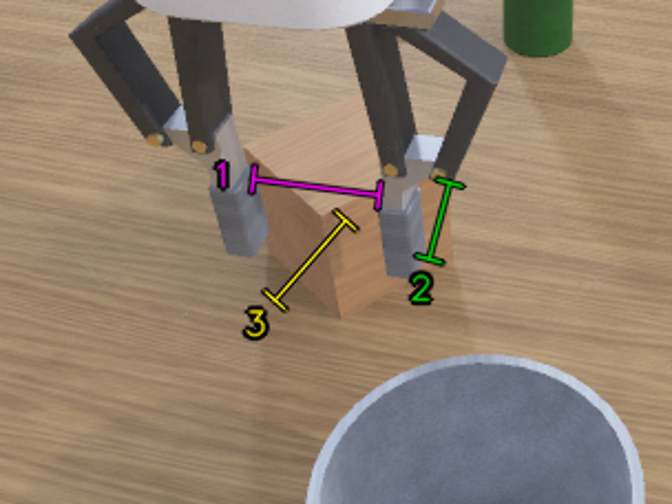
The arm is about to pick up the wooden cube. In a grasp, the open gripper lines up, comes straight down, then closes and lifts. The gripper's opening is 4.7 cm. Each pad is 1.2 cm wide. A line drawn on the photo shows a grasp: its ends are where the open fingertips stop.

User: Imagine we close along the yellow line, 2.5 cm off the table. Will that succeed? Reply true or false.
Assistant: false
